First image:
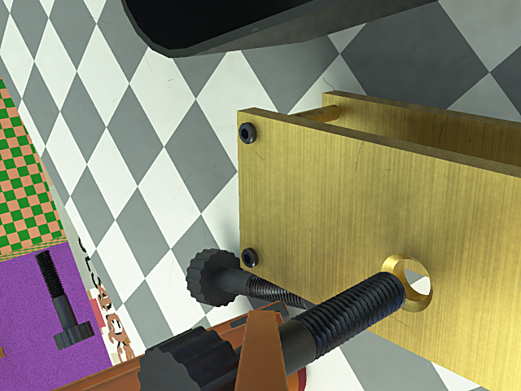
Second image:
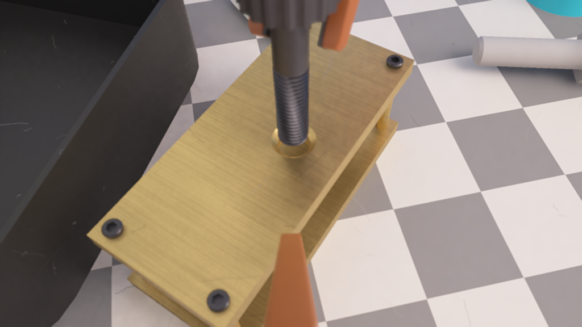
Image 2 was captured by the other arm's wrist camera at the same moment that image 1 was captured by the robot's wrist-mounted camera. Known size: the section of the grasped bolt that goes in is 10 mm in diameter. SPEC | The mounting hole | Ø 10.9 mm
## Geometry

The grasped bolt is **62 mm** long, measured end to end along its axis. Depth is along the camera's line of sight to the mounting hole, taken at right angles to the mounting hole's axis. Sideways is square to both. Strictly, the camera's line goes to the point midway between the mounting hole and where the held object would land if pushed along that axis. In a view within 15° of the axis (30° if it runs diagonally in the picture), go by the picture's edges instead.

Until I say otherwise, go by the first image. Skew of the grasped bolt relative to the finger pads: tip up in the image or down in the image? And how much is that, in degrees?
up, 8°

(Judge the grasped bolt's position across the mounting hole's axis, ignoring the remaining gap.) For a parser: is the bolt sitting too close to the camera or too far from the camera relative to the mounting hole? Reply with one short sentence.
It is too far from the camera.
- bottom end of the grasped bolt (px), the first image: (389, 290)
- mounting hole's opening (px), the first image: (406, 283)
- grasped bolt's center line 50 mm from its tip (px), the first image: (229, 381)
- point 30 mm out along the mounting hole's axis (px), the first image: (322, 329)
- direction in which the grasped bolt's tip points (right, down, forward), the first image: [0.73, -0.25, 0.64]
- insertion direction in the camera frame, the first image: [0.73, -0.24, 0.64]
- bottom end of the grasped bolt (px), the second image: (293, 134)
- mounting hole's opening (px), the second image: (293, 139)
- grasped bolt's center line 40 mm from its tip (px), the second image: (290, 37)
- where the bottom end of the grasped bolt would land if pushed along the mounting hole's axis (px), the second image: (293, 143)
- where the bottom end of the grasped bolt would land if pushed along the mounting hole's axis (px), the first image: (401, 283)

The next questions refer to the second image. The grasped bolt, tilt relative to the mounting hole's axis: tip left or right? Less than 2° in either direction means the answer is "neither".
neither

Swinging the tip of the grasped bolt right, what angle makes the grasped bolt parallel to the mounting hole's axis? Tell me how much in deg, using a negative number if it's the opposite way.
0

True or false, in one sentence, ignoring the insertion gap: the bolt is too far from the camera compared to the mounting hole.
False, it is not too far from the camera.
